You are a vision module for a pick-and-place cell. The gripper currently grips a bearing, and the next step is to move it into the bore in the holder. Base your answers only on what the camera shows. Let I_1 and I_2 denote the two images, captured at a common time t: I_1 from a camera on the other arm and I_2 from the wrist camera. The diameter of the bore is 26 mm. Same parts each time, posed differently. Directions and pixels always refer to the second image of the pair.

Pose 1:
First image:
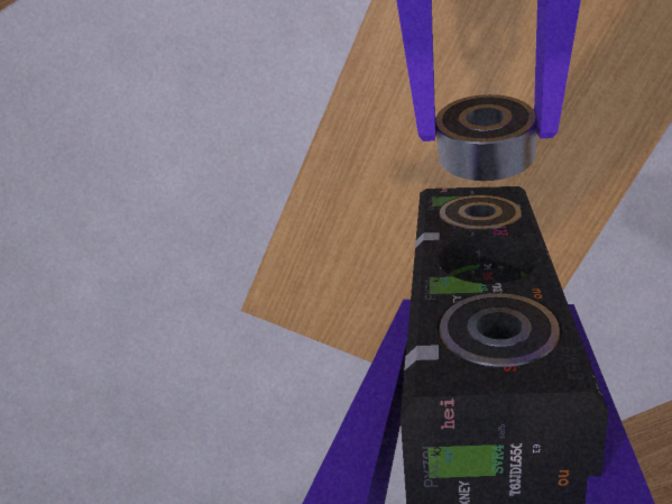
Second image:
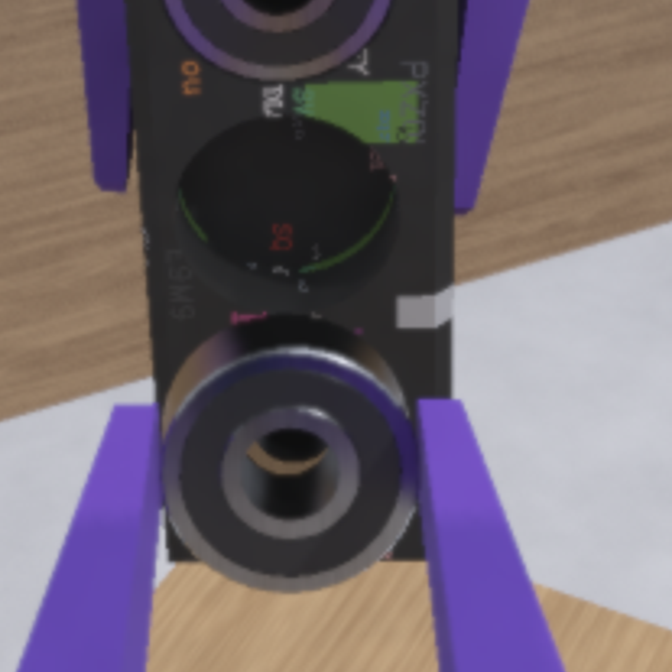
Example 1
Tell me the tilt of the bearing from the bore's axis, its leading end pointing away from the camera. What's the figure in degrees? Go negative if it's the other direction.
14

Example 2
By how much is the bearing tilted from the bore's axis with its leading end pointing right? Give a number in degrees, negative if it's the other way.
-3

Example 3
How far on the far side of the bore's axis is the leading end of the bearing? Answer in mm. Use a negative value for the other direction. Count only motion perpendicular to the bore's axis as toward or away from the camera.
11.8

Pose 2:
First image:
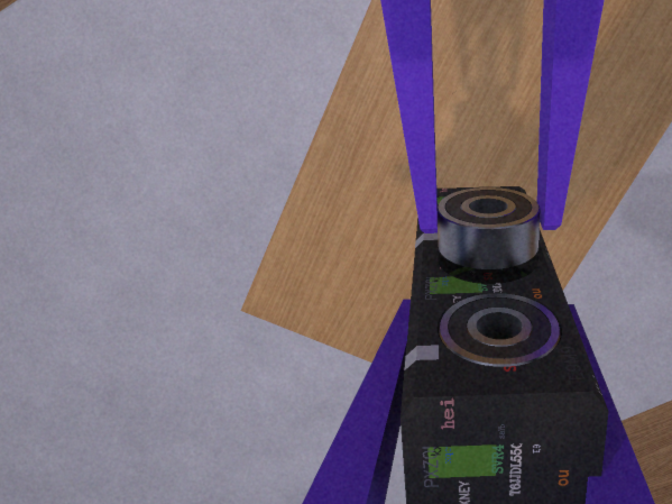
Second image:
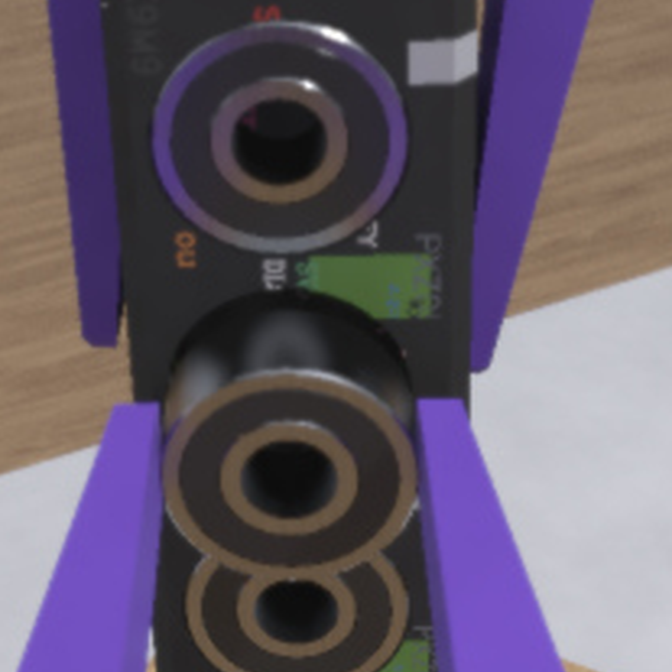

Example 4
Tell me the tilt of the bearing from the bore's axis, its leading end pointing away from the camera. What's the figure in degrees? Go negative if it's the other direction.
0

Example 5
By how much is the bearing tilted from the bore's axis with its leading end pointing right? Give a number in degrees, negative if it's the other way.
0

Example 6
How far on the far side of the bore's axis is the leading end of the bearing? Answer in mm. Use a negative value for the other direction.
0.0
